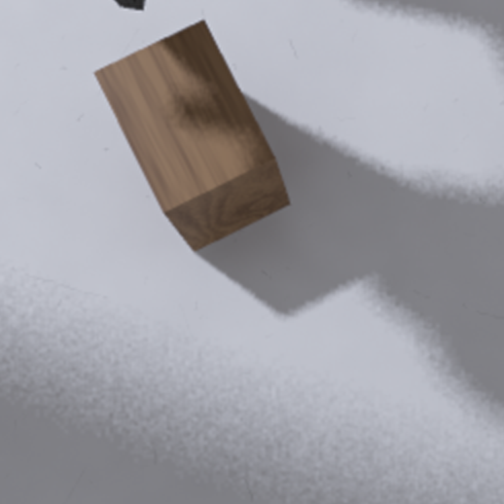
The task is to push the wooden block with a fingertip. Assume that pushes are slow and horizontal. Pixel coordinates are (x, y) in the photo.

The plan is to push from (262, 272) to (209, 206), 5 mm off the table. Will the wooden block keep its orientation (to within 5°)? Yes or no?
No
